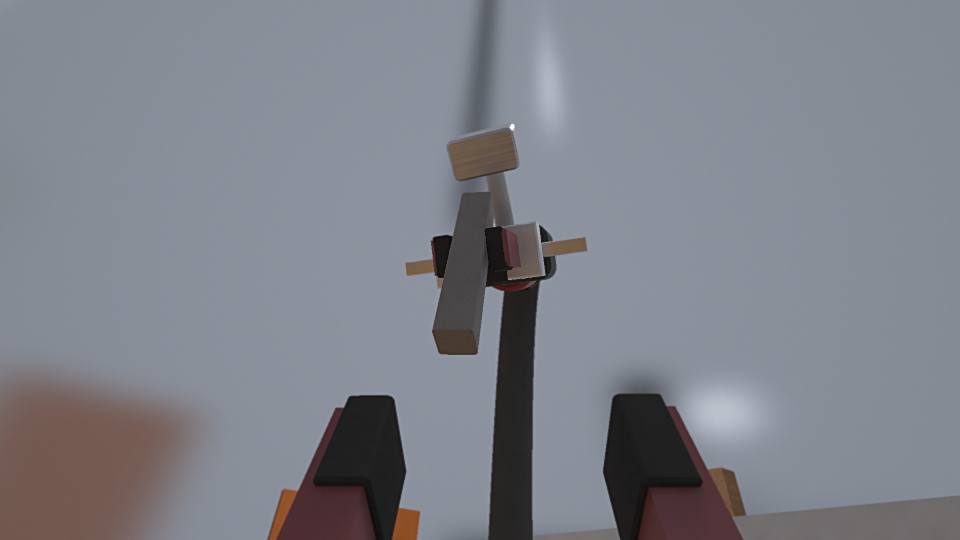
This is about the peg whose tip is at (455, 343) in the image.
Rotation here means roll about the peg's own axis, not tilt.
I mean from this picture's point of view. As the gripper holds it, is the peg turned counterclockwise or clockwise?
Clockwise
